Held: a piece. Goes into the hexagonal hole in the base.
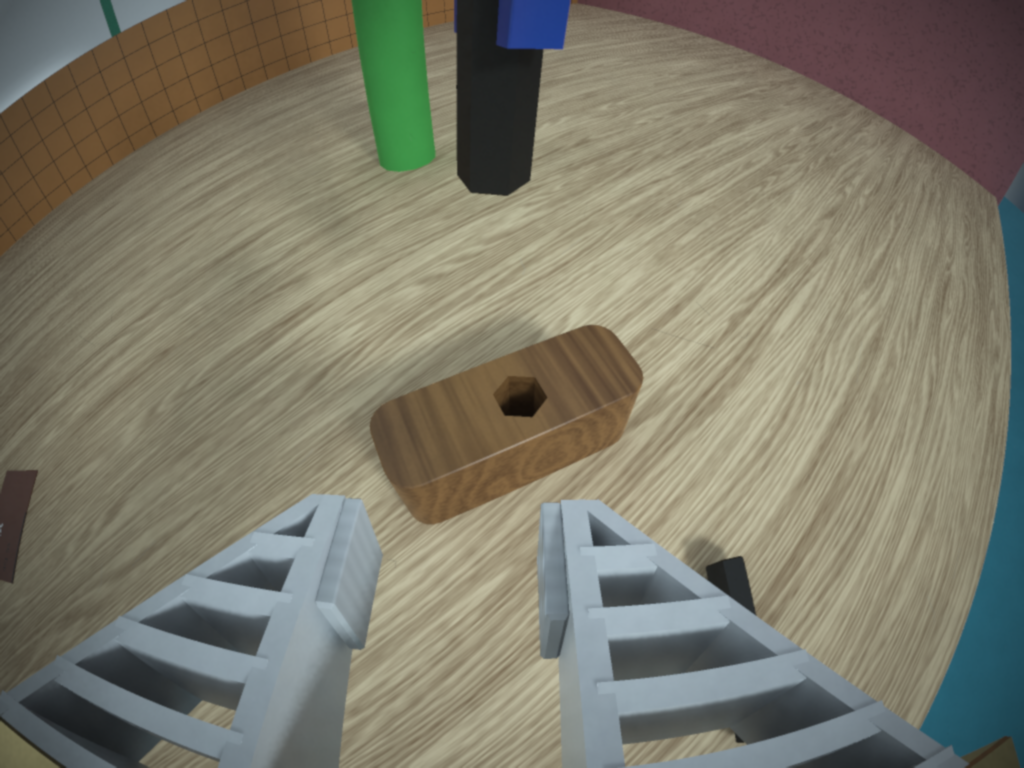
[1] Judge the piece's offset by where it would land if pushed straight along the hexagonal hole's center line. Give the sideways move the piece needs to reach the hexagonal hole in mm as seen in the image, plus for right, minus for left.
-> +6.6 mm
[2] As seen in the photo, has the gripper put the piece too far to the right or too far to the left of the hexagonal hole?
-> It has put it too far to the left.
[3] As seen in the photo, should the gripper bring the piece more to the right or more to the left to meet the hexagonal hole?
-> It should bring it more to the right.
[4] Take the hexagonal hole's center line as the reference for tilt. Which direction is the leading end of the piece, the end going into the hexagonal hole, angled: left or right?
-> left
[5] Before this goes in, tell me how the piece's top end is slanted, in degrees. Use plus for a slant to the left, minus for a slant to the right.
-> -4°
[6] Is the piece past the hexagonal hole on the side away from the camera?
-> Yes
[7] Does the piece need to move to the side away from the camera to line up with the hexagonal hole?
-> No
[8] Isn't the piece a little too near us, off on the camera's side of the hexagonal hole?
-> No
